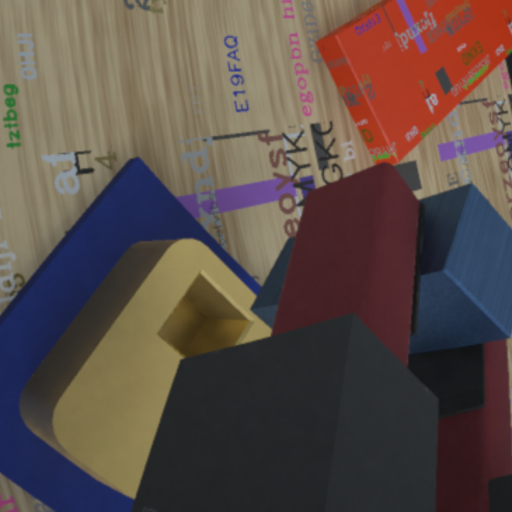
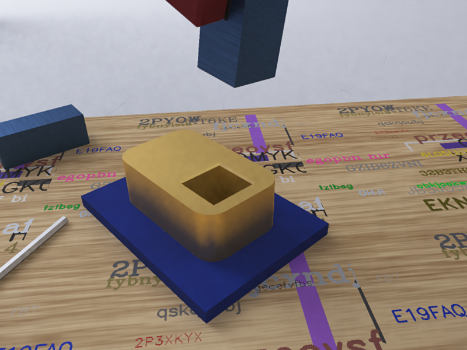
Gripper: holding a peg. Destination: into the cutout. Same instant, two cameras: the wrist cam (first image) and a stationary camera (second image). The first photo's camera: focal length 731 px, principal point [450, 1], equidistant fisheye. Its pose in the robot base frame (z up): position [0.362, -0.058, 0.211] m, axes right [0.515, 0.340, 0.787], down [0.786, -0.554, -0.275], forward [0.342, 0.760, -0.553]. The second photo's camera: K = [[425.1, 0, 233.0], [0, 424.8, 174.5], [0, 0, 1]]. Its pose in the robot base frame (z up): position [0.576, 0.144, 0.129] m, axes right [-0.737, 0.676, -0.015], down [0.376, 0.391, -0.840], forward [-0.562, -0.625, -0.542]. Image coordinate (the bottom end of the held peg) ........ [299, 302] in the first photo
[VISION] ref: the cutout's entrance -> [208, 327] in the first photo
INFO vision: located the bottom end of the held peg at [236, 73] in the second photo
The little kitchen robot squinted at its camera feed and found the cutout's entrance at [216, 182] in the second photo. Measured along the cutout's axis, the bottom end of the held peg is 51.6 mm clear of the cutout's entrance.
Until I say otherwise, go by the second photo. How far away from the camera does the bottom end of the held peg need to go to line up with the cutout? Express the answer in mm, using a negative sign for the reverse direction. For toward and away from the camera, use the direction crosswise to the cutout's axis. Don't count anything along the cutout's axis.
-5.0

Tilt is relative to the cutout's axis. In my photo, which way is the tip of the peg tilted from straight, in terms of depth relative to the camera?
Away from the camera

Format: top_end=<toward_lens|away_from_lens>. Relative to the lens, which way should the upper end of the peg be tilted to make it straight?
top_end=away_from_lens

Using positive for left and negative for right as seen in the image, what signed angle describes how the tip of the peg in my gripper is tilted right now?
7.3°

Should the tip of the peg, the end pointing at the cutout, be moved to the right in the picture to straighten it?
Yes
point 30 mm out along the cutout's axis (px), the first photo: [268, 332]
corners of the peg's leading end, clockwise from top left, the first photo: [287, 241], [342, 294], [312, 362], [250, 309]
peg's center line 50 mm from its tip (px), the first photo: [459, 268]
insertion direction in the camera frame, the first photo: [-0.79, 0.28, 0.55]
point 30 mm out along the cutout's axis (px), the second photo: [214, 125]
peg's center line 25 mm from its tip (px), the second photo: [243, 11]
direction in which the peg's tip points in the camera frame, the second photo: [-0.11, 0.81, 0.57]
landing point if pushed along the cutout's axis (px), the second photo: [237, 175]
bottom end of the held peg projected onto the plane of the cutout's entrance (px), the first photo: [189, 298]

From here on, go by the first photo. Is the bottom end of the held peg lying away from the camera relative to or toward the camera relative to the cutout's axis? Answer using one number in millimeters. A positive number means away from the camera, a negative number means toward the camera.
-7.3
